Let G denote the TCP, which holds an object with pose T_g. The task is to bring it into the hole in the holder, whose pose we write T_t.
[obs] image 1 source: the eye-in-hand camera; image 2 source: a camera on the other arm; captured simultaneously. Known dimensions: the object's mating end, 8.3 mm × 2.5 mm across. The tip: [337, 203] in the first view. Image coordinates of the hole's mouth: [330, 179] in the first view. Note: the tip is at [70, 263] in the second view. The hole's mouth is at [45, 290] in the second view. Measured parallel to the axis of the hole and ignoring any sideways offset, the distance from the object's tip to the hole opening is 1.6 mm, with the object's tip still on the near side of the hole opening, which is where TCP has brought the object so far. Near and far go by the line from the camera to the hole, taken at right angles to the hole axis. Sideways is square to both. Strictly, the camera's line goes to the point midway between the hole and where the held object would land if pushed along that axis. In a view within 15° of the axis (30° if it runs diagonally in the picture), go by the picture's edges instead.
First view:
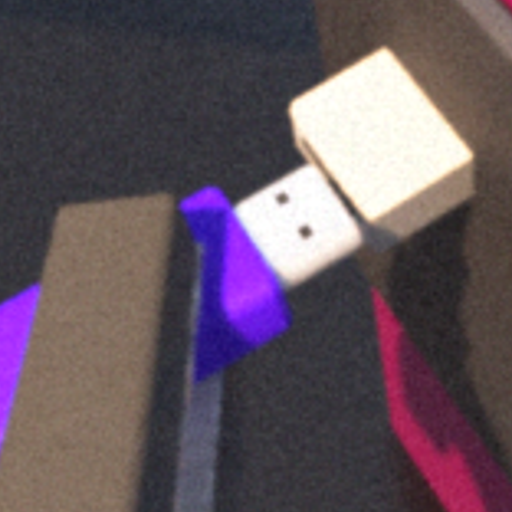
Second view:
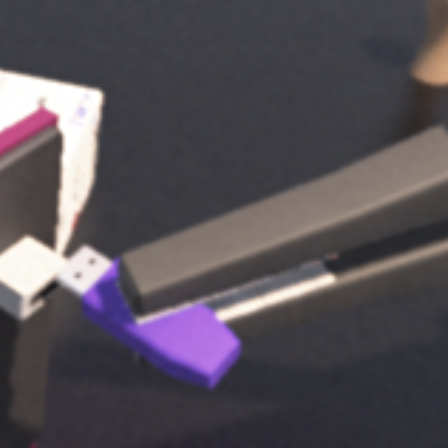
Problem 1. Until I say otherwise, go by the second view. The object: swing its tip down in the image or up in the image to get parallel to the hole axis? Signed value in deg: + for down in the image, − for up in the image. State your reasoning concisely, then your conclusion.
Tip at [70, 263]
30 mm back along its center line: [220, 362]
If it were straight, that would be at [224, 355]
The difference has a component of 7.8 px down in the image
At about 6.64 px/mm, that's 7.8 / 6.64 = 1.2 mm
Its rear end leans asin(1.2 / 30) = 2° that way, so its tip points up in the image
Answer: +2
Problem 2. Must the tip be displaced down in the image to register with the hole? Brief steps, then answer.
Tip at [70, 263], hole at [45, 290]
Gap along the axis ≈ 1.6 mm
Pushed straight in, it lands at [62, 258]
Its miss has a component of 36.4 px up in the image
Scale that way ≈ 5.95 px/mm
Offset = 36.4 / 5.95 = 6.1 mm
Answer: yes
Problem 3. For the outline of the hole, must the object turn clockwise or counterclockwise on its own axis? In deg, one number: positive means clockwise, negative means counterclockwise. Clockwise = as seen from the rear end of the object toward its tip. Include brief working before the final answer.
Across its tip, its midline runs from [54, 278] to [86, 248]
Matched to the hole, that would run from [54, 274] to [85, 252]
So it's rolled about 14° counterclockwise
Answer: +14
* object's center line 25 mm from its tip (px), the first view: [27, 384]
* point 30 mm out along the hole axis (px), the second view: [197, 386]
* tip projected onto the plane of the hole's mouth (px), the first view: [356, 191]
